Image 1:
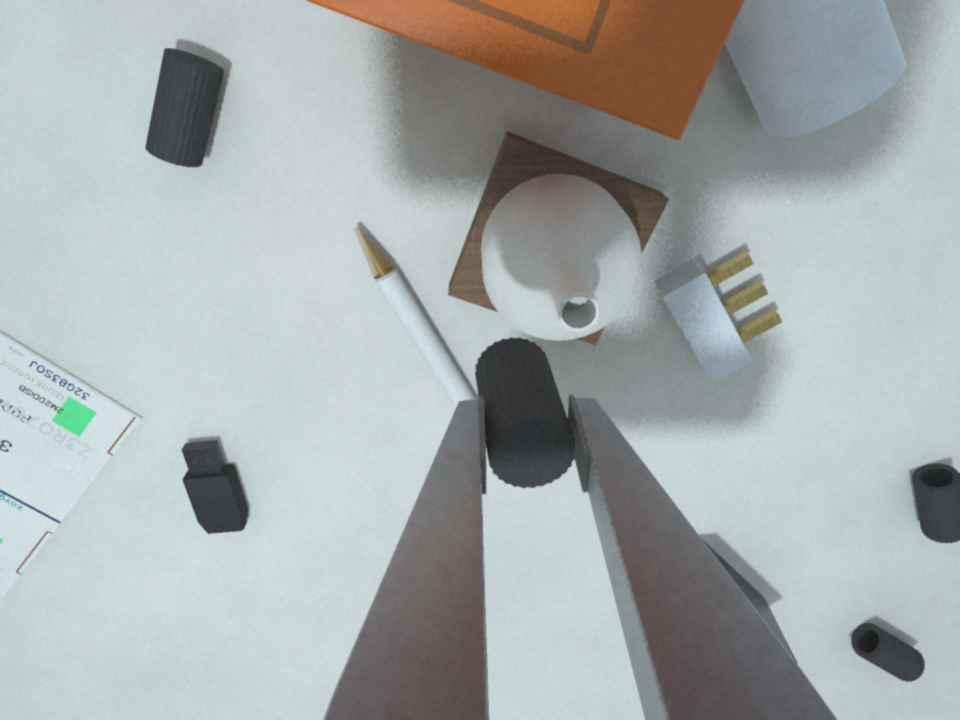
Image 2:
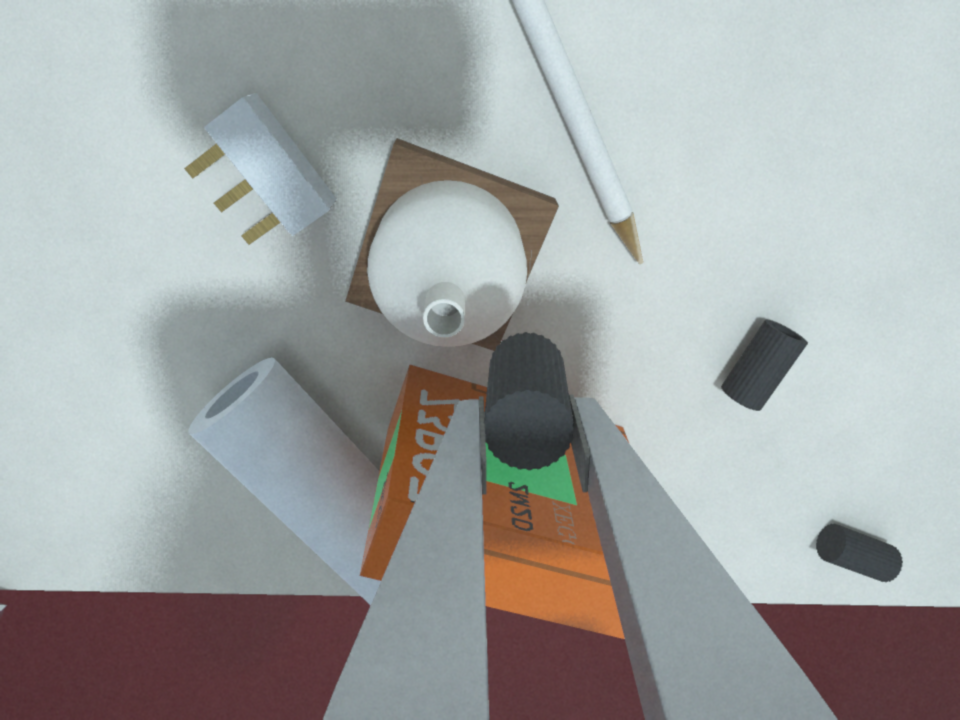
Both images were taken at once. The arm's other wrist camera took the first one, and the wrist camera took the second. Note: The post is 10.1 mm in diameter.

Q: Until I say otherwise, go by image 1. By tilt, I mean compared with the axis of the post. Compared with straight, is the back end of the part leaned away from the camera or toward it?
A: Away from the camera

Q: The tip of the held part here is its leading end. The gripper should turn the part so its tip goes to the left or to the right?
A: So the tip goes to the right.

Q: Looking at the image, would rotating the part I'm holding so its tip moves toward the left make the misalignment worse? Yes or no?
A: Yes

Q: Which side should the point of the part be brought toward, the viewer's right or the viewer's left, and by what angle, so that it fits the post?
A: The viewer's right, 3°

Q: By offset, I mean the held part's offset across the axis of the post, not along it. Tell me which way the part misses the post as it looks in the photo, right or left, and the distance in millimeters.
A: Left, 17.4 millimeters

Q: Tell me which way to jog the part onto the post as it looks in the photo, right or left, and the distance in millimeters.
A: Right, 17.4 millimeters
